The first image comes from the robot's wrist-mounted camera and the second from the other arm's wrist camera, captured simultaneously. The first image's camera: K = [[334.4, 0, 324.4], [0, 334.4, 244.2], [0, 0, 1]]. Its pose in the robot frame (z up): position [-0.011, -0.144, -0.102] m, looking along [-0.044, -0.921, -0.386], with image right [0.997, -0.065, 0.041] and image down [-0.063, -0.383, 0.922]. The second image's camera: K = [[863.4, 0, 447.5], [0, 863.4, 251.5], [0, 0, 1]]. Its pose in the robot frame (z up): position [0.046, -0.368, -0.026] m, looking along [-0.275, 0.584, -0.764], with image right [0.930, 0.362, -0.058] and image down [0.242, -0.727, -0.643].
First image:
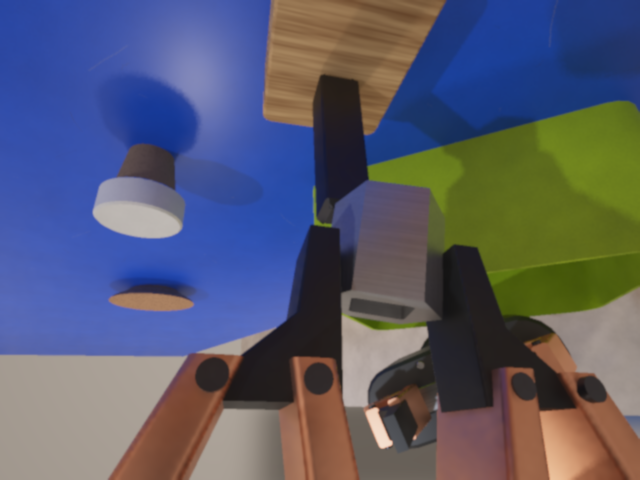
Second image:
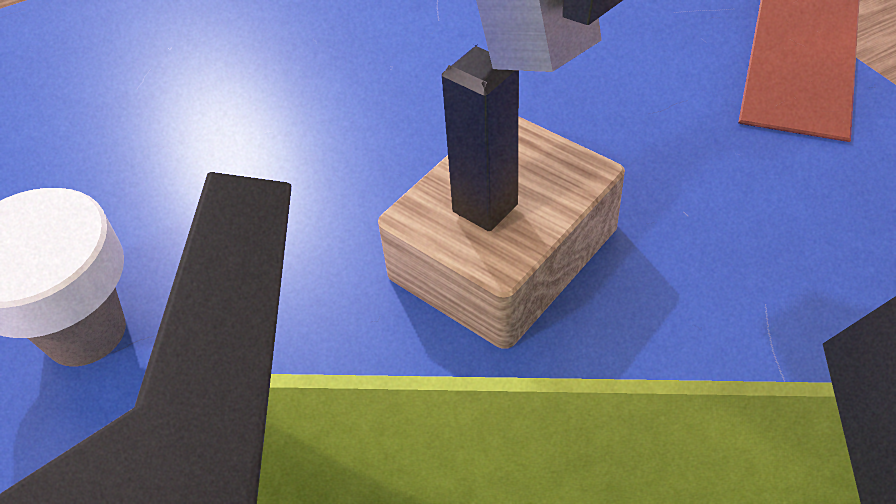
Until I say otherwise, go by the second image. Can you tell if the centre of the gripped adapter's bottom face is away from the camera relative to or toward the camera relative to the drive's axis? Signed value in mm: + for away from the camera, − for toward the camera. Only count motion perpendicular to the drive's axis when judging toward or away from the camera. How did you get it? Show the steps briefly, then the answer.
The second image: leading end at [541, 39], drive at [479, 63]
The first image: leading end at [389, 209], drive at [343, 217]
Let g be the gap along the axis, d the offset away from the second image's camera, and s the offset to the right in the second image
s ≈ 13.4 mm
In the second image it looks 4.3 mm out along the axis: 0.79 g + 0.61 d - 0.03 s = 4.3
In the first image it looks -1.1 mm out along the axis: 0.89 g - 0.43 d - 0.14 s = -1.1
Solving: g = 2.8 mm, d = 4.0 mm
Answer: +4.0
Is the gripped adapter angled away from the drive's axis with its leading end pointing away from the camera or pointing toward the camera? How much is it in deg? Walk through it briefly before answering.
If it were straight, the gripped adapter would be seen about 54° from end-on
It's seen about 59° from end-on
Its tail end leans 59 - 54 = 5° away from the camera, so its leading end points toward the camera
Answer: 5° toward
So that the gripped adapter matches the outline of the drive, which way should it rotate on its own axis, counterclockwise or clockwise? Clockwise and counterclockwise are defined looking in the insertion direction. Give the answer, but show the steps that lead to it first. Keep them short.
Across its leading end, its midline runs from [488, 38] to [598, 41]
Matched to the drive, that would run from [496, 30] to [591, 50]
So it's rolled about 15° counterclockwise
Answer: Clockwise
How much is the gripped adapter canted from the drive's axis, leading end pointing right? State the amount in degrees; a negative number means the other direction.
+11
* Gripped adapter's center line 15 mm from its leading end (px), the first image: [383, 266]
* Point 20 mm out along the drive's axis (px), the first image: [348, 288]
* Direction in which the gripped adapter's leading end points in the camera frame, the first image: [0.17, -0.91, 0.39]
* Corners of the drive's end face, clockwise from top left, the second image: [446, 66], [475, 42], [513, 59], [484, 84]
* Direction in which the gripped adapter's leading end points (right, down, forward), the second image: [0.24, 0.69, 0.68]
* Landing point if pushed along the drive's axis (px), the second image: [541, 50]
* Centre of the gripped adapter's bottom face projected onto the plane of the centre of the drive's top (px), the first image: [388, 200]
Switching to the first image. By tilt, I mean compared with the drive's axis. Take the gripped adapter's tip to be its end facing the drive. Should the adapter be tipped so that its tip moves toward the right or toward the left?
Its tip should move toward the left.
